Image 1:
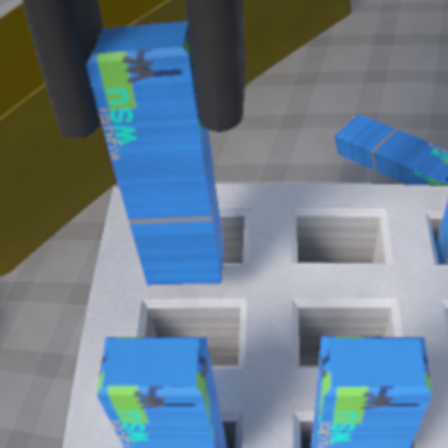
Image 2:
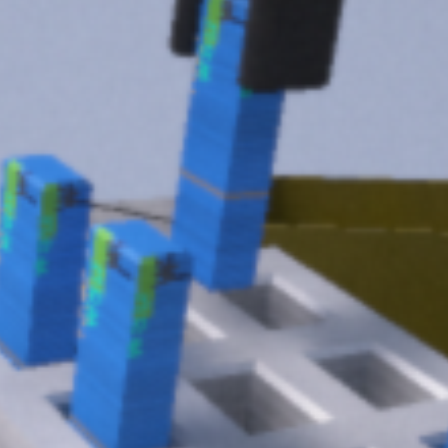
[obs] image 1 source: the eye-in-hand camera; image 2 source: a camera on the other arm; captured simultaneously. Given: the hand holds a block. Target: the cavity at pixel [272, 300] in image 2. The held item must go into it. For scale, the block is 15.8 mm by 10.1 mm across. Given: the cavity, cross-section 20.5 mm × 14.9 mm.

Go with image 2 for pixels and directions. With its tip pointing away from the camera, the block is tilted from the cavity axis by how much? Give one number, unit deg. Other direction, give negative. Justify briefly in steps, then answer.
If it were straight, the block would be seen about 67° from end-on
It's seen about 69° from end-on
Its rear end leans 69 - 67 = 2° away from the camera, so its tip points towards the camera
=> -2

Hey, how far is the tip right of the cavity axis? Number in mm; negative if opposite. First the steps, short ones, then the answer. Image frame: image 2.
Tip at (209, 277), cavity at (272, 300)
Gap along the axis ≈ 6.8 mm
Pushed straight in, it lands at (204, 308)
Its miss has a component of 65.5 px left
Scale that way ≈ 5.01 px/mm
Offset = 65.5 / 5.01 = 13.1 mm
=> -13.1

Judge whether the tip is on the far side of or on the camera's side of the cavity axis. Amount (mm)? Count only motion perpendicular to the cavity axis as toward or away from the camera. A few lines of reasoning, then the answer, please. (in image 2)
Image 2: tip at (209, 277), cavity at (272, 300)
Image 1: tip at (186, 268), cavity at (200, 235)
Let g be the gap along the axis, d the offset away from image 2's camera, and s the offset to the right in image 2
s ≈ -13.1 mm
In image 2 it looks 2.6 mm out along the axis: 0.92 g + 0.4 d + 0.01 s = 2.6
In image 1 it looks -3.9 mm across the axis (right is positive): -0.67 d + 0.74 s = -3.9
Solving: g = 6.7 mm, d = -8.6 mm
=> 8.6 mm to the camera's side
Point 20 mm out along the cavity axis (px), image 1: (191, 173)
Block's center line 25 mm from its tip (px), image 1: (168, 182)
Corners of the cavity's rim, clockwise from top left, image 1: (160, 213), (244, 212), (242, 259), (153, 260)
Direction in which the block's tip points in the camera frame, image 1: [0.03, 0.54, 0.84]
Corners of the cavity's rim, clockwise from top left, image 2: (213, 284), (272, 276), (332, 317), (271, 326)
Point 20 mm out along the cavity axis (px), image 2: (287, 209)
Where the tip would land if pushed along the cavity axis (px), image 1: (190, 288)
